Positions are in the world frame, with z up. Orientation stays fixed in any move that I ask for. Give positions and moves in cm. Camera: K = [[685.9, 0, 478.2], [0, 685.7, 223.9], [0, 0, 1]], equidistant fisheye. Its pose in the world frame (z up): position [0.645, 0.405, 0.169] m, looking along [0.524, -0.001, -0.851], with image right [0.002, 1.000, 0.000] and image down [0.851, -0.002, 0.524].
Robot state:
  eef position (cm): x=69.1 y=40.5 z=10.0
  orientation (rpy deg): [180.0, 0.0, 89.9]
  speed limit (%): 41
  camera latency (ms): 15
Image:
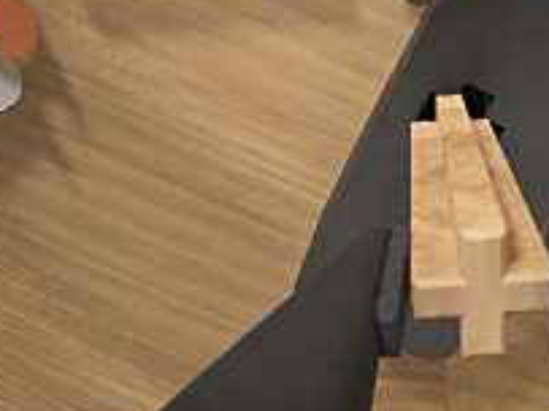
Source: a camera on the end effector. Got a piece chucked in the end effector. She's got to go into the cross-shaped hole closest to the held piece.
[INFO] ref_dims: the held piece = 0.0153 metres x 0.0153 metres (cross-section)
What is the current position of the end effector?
x=69.1 y=40.5 z=10.0
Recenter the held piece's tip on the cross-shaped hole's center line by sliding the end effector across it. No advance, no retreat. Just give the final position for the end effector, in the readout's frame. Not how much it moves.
x=69.1 y=40.7 z=10.0
